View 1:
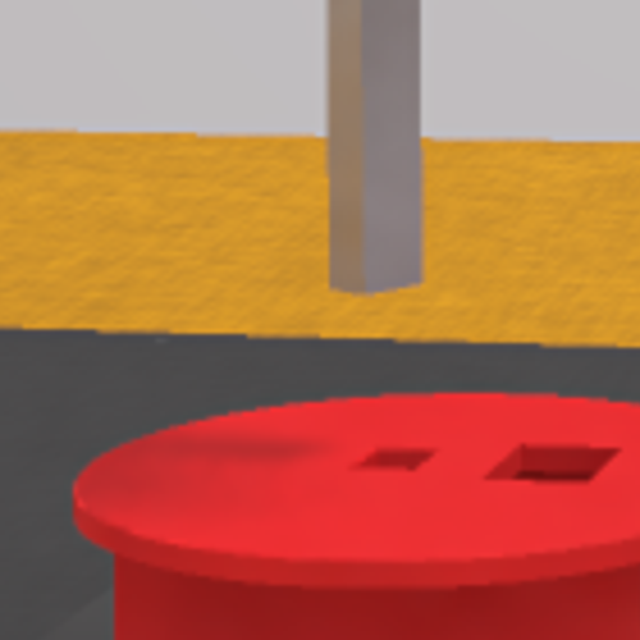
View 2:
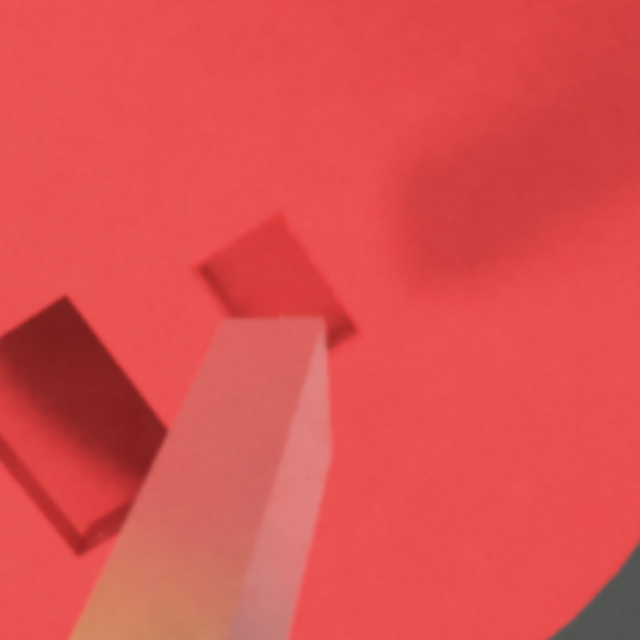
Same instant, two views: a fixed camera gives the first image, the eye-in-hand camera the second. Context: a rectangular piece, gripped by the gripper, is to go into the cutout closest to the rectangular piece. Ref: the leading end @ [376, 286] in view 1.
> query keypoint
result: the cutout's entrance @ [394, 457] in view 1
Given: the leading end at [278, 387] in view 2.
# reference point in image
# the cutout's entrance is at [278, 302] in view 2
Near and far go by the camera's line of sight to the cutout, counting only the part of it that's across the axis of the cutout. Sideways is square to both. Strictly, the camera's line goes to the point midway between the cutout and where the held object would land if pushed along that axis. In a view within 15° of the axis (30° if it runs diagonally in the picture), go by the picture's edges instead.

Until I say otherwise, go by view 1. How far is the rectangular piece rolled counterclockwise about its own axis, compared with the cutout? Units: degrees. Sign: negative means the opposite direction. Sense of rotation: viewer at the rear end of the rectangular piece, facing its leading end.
-32
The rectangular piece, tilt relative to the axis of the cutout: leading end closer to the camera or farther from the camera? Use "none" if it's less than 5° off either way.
none
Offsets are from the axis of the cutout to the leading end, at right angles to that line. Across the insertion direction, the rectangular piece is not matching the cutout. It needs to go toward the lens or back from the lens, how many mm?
Toward the lens, 1.9 mm.
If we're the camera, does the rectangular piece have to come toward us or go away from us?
toward us
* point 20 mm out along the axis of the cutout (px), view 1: [393, 313]
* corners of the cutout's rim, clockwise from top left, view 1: [351, 466], [377, 446], [437, 448], [412, 469]
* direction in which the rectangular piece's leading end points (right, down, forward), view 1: [0.01, 1.00, 0.00]
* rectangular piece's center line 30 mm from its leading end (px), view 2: [219, 561]
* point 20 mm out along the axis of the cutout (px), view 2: [245, 378]
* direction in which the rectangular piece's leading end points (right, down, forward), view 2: [-0.01, -0.43, 0.90]
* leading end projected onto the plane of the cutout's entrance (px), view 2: [312, 296]
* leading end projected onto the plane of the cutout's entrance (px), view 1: [377, 455]
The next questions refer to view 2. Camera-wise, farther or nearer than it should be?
Nearer
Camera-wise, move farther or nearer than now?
Farther
